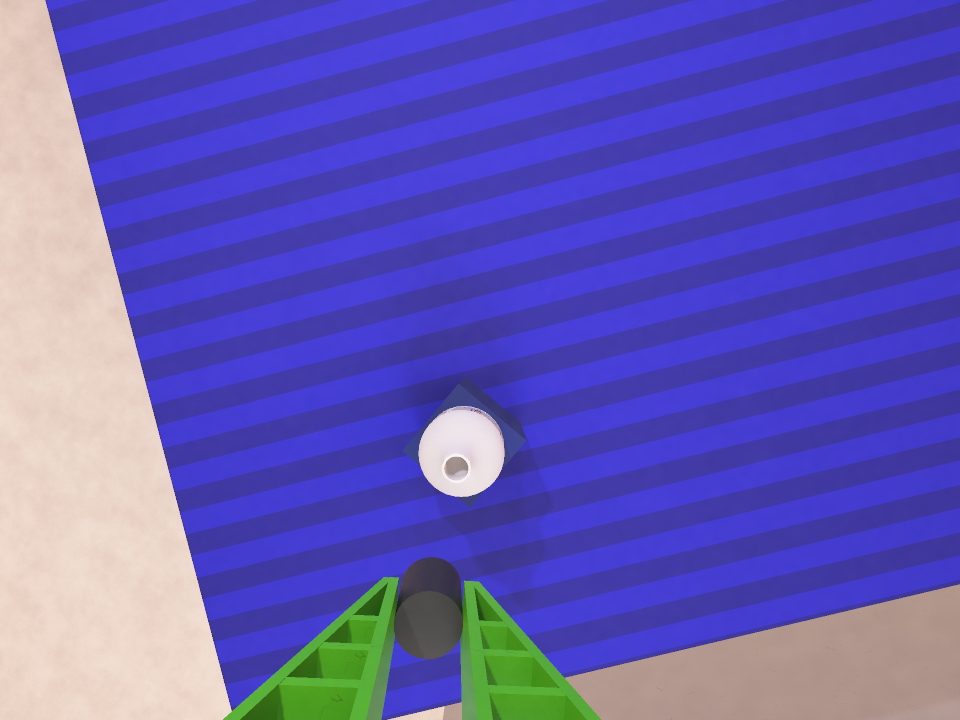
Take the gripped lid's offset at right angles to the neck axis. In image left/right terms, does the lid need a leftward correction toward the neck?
No

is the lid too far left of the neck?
yes

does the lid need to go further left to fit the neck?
no

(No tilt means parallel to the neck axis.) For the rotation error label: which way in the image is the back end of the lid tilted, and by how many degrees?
Right, 5°

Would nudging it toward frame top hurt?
No

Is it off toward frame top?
No
